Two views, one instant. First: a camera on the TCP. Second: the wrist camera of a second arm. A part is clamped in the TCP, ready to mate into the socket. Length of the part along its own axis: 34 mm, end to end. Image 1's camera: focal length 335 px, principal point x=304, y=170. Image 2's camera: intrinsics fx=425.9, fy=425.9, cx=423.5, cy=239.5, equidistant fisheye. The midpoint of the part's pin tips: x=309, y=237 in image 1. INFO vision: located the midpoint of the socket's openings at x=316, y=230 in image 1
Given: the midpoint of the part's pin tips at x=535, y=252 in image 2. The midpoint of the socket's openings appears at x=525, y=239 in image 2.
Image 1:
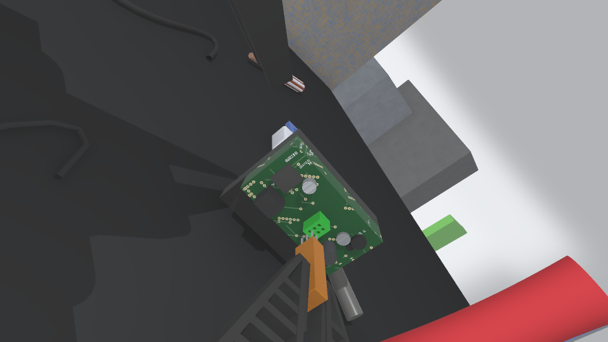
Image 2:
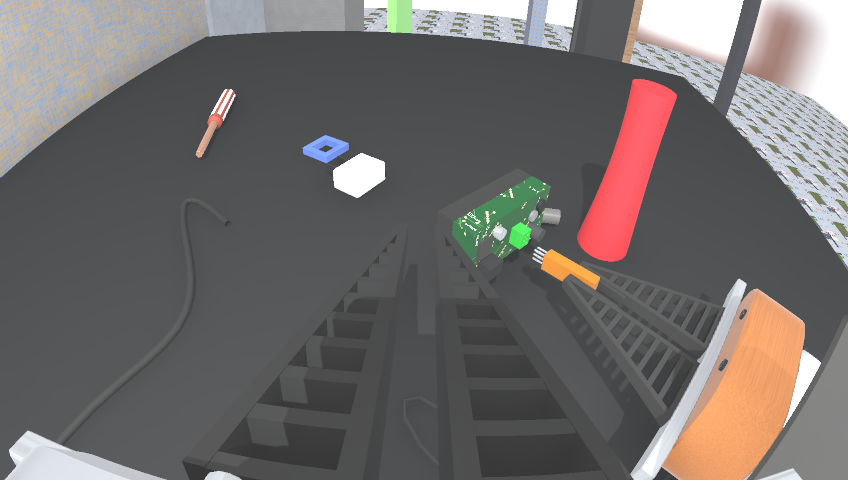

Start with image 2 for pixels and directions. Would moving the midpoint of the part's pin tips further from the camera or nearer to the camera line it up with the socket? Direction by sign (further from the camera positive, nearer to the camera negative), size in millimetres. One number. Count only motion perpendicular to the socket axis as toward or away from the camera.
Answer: +2.7
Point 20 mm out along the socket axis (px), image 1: x=315, y=261
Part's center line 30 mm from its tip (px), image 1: x=310, y=292
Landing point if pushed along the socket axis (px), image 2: x=520, y=243
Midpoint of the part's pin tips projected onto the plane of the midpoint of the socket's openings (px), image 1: x=310, y=224
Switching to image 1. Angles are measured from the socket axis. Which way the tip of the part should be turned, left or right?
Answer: It should be turned to the right.
